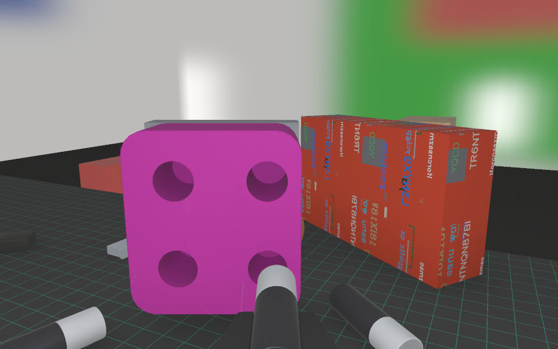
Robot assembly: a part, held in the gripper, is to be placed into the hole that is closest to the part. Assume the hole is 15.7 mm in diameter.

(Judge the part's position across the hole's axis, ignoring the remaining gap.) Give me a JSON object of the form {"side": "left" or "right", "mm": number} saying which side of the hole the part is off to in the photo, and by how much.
{"side": "right", "mm": 4}
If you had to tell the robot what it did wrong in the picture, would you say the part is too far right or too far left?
I'd say it's too far right.
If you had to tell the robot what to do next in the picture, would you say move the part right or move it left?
I'd say move it left.
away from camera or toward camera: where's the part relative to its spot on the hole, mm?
away from camera, 1 mm
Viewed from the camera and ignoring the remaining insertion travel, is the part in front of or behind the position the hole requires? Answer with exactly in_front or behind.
behind
